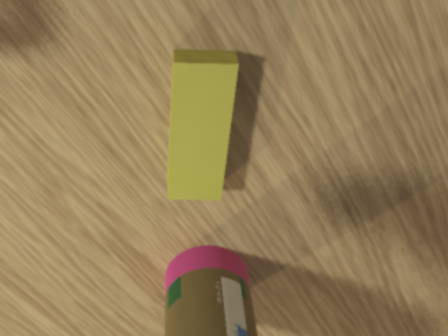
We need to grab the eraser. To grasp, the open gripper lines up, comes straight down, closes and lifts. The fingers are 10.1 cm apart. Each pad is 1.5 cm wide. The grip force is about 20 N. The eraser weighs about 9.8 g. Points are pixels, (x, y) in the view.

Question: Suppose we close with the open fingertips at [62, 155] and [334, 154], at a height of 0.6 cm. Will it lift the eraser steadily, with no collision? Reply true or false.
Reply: true
